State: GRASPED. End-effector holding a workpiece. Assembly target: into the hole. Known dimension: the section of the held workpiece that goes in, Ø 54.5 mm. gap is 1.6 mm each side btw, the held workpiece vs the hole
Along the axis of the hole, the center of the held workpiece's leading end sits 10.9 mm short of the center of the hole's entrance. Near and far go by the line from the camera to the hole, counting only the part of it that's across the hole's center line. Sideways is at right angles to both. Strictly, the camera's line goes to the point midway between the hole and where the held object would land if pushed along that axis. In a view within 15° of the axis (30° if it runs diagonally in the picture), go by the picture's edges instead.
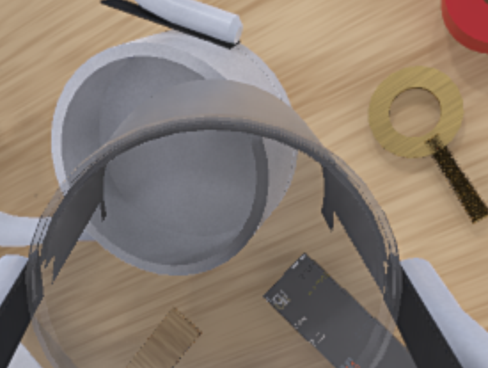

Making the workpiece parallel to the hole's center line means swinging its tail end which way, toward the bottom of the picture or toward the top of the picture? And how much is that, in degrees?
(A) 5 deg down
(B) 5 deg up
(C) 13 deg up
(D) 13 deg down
C

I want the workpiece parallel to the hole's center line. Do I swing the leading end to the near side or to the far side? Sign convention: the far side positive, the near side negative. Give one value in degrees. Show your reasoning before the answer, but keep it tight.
Leading end at (213,194)
50 mm back along its center line: (212,296)
If it were straight, that would be at (106,292)
The difference has a component of 67.4 px to the near side
At about 4.54 px/mm, that's 67.4 / 4.54 = 14.8 mm
Its tail end leans asin(14.8 / 50) = 17° that way, so its leading end points to the far side
So: -17

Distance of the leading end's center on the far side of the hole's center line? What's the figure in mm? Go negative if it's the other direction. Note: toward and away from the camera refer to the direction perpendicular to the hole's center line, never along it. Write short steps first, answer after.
Leading end at (213,194), hole at (152,167)
Gap along the axis ≈ 10.9 mm
Pushed straight in, it lands at (229,179)
Its miss has a component of 52.8 px to the near side
Scale that way ≈ 3.32 px/mm
Offset = 52.8 / 3.32 = 15.9 mm
So: -15.9

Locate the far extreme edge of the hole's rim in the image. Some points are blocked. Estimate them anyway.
(88,220)

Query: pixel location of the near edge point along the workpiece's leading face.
(300,117)

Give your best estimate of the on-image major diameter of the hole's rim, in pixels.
219 px

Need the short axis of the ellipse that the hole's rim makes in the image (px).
182 px

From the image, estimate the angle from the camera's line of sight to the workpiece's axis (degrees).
20 deg

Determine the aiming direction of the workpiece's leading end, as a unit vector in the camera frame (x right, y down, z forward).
[0.03, -0.40, 0.91]

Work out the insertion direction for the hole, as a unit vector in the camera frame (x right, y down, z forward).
[0.40, -0.40, 0.83]

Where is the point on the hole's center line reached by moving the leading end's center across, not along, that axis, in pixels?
(133,180)

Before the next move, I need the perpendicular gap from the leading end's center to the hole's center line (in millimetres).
21.6 mm
